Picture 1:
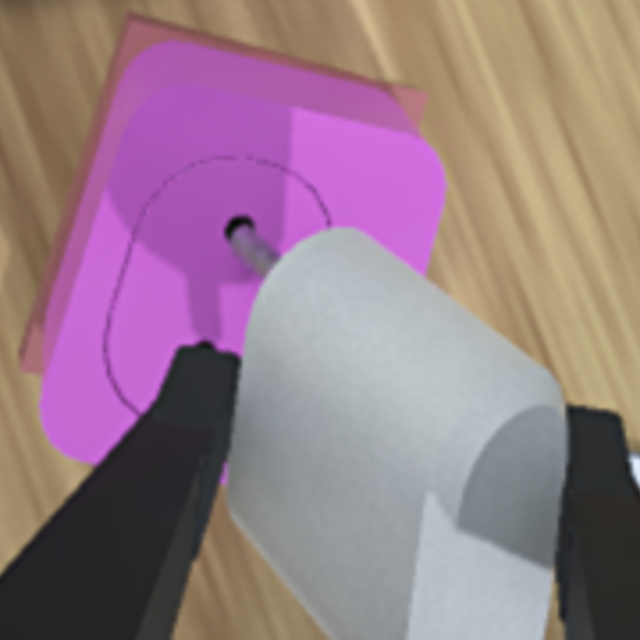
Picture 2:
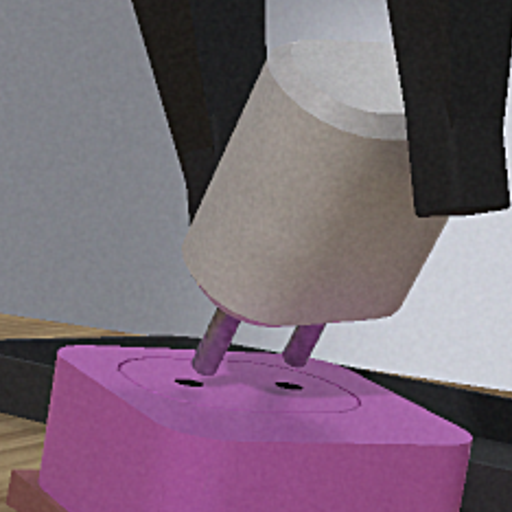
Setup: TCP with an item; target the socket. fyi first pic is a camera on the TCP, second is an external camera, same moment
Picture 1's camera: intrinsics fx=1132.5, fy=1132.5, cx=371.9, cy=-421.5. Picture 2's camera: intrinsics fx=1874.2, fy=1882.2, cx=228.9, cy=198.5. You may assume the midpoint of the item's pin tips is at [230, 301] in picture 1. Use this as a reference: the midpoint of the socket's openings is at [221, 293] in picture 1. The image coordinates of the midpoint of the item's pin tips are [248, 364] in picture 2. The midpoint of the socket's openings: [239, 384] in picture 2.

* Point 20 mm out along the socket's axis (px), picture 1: [238, 366]
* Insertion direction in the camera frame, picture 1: [-0.25, 0.09, 0.97]
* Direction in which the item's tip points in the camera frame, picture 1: [-0.64, -0.04, 0.76]
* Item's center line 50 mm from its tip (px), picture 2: [371, 119]
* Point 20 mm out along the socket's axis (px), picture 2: [259, 266]
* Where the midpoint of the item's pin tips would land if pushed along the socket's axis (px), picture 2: [245, 385]
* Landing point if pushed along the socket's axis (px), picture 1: [227, 290]
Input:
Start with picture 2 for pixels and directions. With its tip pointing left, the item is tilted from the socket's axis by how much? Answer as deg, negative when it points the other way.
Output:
14
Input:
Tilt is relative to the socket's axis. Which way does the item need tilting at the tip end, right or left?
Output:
Right
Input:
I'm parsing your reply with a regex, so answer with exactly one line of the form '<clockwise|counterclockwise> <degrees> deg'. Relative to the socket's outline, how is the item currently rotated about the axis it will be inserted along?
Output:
counterclockwise 11 deg
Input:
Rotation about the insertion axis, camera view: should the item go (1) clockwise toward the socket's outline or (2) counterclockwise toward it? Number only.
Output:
1
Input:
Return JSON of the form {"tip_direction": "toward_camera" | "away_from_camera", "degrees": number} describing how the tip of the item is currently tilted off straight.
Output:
{"tip_direction": "away_from_camera", "degrees": 23}
